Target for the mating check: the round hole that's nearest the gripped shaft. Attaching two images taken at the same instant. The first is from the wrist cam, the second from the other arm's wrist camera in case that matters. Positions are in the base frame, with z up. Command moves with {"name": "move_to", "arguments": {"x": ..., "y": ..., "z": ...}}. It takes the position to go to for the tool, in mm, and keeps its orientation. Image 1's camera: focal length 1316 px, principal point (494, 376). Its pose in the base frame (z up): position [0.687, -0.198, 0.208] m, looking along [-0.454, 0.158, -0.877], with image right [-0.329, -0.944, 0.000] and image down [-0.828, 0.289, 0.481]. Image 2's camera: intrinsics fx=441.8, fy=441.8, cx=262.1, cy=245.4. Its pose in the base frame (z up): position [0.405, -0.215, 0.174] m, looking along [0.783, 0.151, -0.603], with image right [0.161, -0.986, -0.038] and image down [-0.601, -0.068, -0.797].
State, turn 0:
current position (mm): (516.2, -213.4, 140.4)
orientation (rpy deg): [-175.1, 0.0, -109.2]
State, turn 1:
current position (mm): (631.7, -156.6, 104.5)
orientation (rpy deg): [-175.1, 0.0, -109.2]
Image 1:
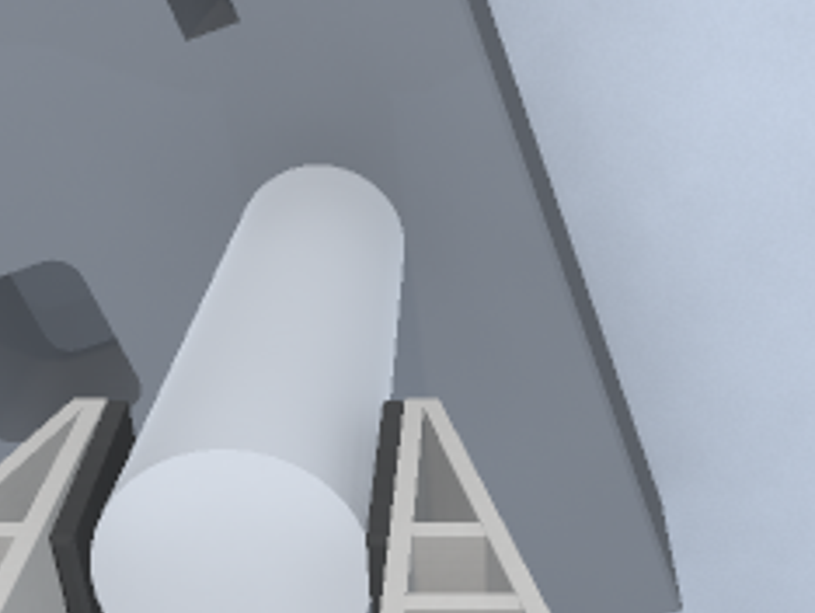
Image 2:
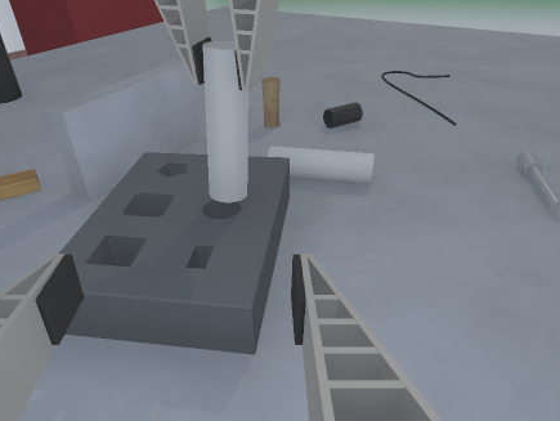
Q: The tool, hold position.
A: {"name": "move_to", "arguments": {"x": 631.7, "y": -156.6, "z": 104.5}}
